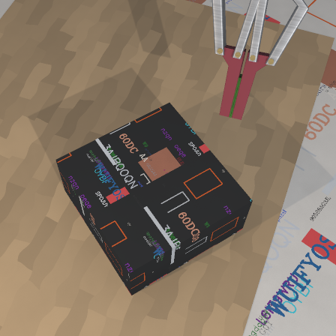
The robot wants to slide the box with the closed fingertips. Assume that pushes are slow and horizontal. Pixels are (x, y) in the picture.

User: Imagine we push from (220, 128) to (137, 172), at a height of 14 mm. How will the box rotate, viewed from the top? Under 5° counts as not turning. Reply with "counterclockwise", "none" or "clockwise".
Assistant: counterclockwise

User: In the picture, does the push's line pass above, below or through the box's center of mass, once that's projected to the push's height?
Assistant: Above it

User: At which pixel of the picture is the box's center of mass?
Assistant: (151, 195)

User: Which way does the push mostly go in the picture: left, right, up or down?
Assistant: left
